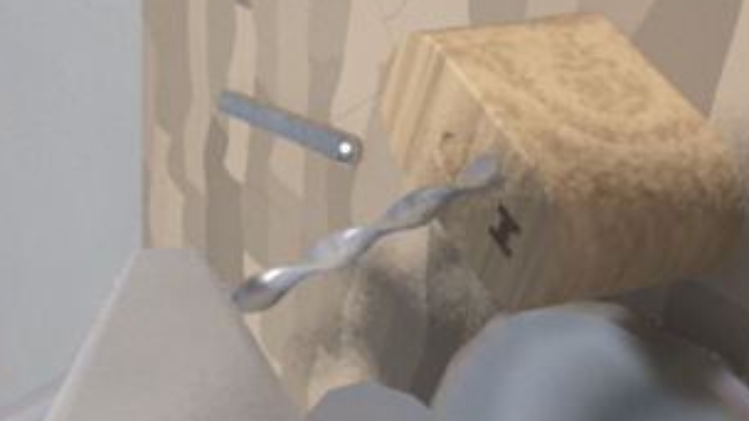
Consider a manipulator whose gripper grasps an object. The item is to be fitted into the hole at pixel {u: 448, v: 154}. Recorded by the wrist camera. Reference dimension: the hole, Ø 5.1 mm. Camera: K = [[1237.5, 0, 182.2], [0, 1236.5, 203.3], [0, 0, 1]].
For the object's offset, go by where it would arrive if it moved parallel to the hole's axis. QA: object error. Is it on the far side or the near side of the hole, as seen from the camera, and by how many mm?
Near side, 10 mm

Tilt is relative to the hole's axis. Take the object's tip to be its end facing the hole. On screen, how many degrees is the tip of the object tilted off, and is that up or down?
17.3°, up

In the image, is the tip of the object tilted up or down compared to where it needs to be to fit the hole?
up

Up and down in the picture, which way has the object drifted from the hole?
Down

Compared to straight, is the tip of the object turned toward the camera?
Yes

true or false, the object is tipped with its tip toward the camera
true

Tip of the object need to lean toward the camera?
No
